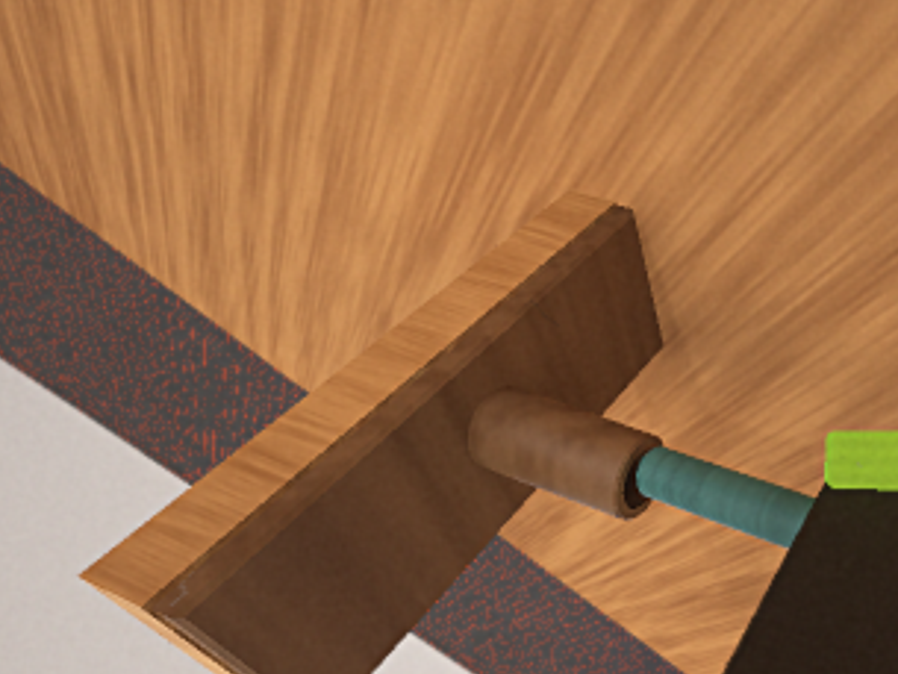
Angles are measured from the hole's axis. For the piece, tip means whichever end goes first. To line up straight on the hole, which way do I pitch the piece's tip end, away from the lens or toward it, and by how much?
Toward the lens, 8°
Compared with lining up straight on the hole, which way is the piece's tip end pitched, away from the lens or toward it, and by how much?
Away from the lens, 8°
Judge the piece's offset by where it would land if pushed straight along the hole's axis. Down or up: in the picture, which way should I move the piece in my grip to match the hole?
down
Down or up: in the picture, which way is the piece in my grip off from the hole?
up
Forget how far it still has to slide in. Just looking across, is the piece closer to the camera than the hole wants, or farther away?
closer
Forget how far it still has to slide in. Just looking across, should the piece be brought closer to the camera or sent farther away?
farther away
